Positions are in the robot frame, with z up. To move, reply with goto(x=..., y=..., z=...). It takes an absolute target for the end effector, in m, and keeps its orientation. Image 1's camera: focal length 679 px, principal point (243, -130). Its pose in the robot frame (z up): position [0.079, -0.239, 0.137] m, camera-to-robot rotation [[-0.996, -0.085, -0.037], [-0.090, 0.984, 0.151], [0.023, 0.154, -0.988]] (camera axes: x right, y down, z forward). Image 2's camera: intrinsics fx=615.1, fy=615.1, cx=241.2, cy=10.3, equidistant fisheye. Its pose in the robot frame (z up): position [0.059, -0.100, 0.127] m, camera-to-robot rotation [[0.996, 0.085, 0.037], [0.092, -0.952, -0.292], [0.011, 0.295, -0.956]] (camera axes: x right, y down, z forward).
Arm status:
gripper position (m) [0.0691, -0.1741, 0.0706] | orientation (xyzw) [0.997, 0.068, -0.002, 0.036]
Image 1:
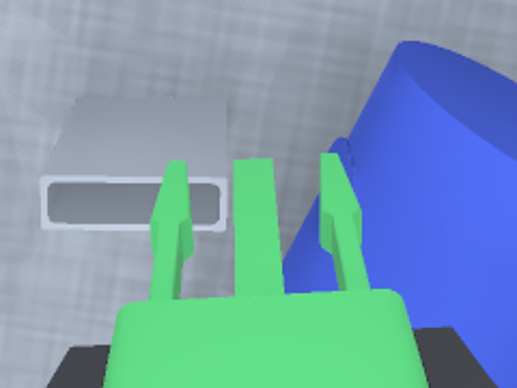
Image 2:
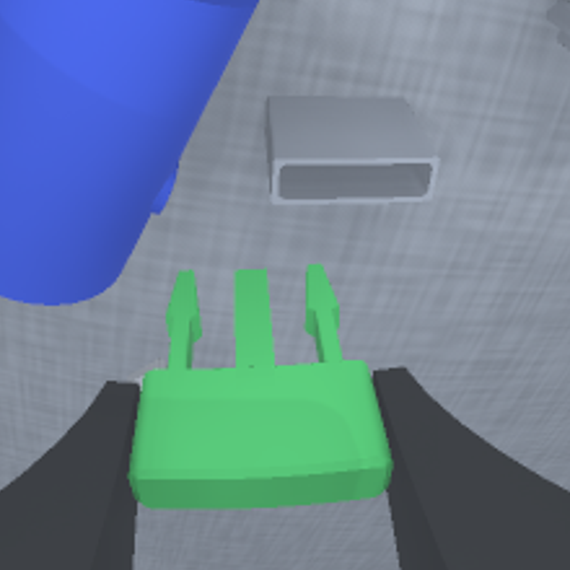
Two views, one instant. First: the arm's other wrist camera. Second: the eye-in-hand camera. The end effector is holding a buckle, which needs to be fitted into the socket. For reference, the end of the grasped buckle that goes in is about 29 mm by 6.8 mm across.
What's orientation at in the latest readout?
[0.997, 0.068, -0.002, 0.036]

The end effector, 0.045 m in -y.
goto(x=0.0691, y=-0.2191, z=0.0706)

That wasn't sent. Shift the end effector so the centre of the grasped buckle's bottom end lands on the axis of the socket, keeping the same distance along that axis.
goto(x=0.0882, y=-0.1589, z=0.0706)
